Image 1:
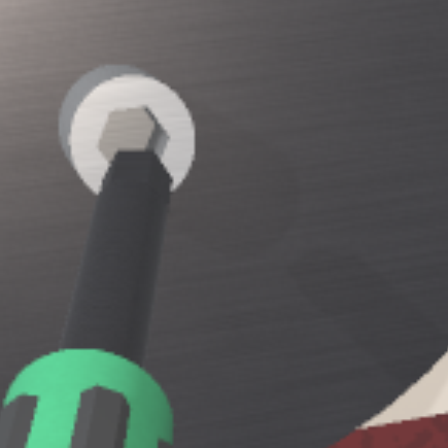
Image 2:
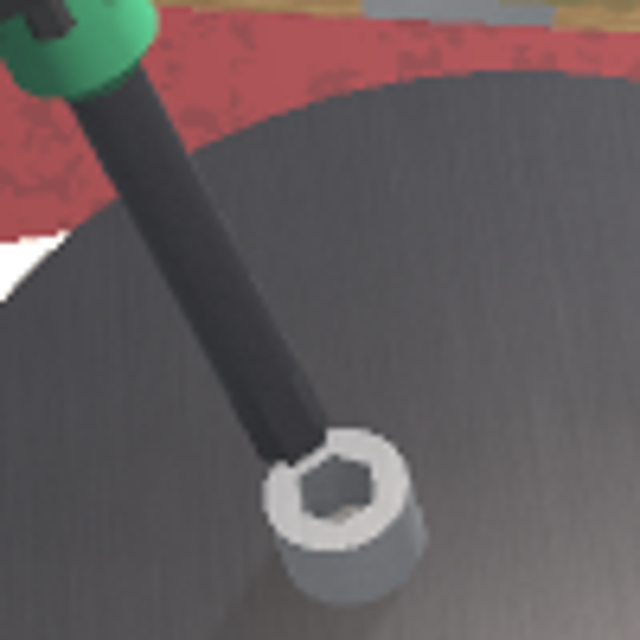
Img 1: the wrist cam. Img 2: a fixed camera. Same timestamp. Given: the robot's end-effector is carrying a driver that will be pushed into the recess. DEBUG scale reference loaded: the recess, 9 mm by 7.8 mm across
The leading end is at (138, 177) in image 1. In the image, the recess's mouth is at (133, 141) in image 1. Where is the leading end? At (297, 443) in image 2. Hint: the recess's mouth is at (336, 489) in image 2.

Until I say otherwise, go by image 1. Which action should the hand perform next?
Swing the driver's back end 15° to the right and 12° toward the top of the picture, pivoting on its leading end. Turn it 3° anticlockwise, as seen from its back end. Move the driver 0.1 cm to the right and 0.3 cm toward the top of the picture. Then guide it straight in.
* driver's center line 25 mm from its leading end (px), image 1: (118, 275)
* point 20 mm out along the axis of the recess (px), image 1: (163, 172)
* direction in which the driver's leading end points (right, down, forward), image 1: [0.00, -0.63, 0.78]
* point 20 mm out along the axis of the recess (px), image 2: (301, 383)
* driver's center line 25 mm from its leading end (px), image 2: (202, 267)
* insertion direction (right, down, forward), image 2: [0.08, 0.57, 0.81]
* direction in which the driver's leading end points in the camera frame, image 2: [0.30, 0.73, 0.61]
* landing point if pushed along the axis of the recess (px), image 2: (310, 484)
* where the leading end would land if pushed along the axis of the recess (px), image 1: (126, 165)
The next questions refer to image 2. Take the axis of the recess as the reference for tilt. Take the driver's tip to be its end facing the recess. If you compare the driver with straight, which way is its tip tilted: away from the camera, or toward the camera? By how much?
Toward the camera, 18 degrees
